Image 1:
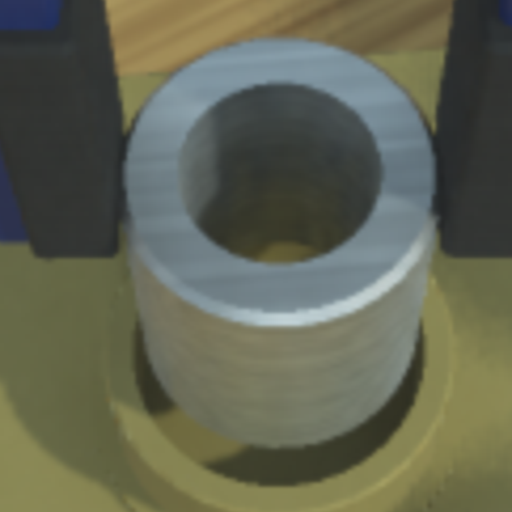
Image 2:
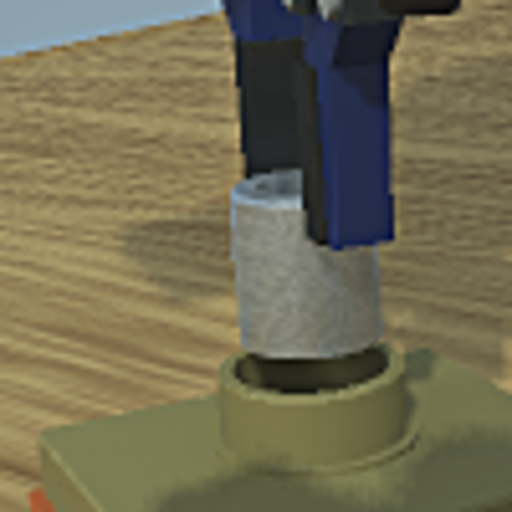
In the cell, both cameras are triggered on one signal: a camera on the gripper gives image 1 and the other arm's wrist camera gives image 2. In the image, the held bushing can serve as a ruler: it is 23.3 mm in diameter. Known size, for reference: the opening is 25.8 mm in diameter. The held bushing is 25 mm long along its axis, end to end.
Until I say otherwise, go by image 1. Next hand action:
It's lined up and straight, so slide it straight in.
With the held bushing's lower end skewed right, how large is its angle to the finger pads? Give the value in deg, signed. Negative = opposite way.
0
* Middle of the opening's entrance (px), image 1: [278, 348]
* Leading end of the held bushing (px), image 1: [279, 319]
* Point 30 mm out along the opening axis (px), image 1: [277, 179]
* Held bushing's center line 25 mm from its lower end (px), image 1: [279, 172]
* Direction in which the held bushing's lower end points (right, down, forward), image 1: [0.02, 0.33, 0.94]
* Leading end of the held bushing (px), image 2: [311, 335]
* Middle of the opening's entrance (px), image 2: [310, 365]
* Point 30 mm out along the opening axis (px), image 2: [299, 186]
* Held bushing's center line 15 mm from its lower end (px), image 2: [306, 246]
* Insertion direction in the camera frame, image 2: [0.09, 0.97, 0.23]
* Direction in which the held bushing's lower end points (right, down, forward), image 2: [0.09, 0.97, 0.23]
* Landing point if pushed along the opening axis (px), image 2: [313, 365]
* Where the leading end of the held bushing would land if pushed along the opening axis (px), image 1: [279, 343]
